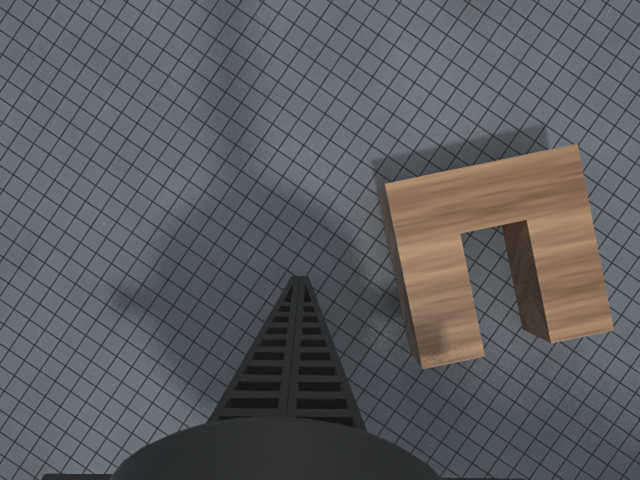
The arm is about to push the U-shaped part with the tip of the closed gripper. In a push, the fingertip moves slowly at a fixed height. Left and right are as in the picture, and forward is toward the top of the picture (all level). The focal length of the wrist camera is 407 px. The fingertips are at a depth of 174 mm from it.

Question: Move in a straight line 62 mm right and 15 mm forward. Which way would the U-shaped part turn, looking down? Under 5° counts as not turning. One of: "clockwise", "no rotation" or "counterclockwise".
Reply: no rotation

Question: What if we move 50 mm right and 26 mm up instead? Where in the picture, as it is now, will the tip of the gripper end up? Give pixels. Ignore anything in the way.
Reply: (432, 296)

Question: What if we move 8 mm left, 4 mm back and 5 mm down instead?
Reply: (283, 293)
